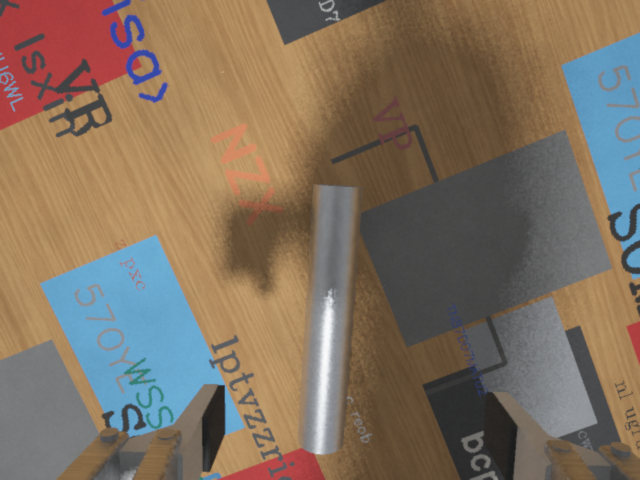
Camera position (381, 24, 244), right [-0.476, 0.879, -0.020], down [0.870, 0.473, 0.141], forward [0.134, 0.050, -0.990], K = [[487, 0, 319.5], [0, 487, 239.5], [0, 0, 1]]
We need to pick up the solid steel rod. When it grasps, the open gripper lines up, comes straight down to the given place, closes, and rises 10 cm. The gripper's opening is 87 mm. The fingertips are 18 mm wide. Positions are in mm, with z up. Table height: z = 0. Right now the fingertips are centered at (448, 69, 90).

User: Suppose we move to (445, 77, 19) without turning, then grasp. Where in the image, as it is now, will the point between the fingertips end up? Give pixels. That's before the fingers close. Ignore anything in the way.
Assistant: (364, 341)

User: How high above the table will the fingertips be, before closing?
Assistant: 19 mm

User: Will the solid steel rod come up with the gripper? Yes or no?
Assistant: No
